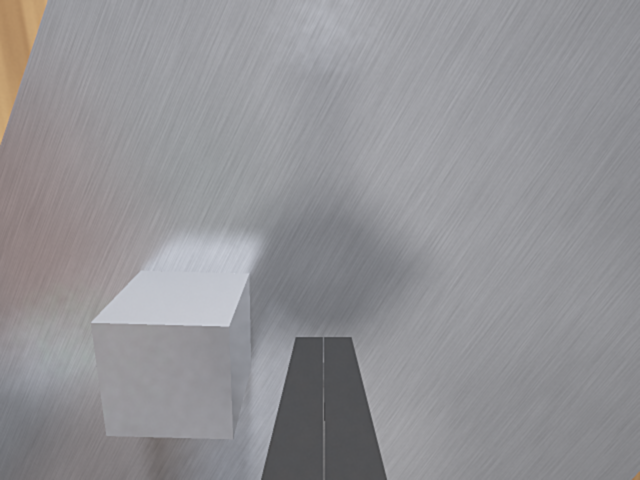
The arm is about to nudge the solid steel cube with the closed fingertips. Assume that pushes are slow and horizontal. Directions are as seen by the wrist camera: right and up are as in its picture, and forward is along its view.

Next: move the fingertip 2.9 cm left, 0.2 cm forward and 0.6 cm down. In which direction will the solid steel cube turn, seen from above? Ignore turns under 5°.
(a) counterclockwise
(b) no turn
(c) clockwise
c

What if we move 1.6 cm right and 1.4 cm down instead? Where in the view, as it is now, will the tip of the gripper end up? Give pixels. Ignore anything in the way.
(385, 410)

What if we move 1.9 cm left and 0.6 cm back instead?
(241, 359)
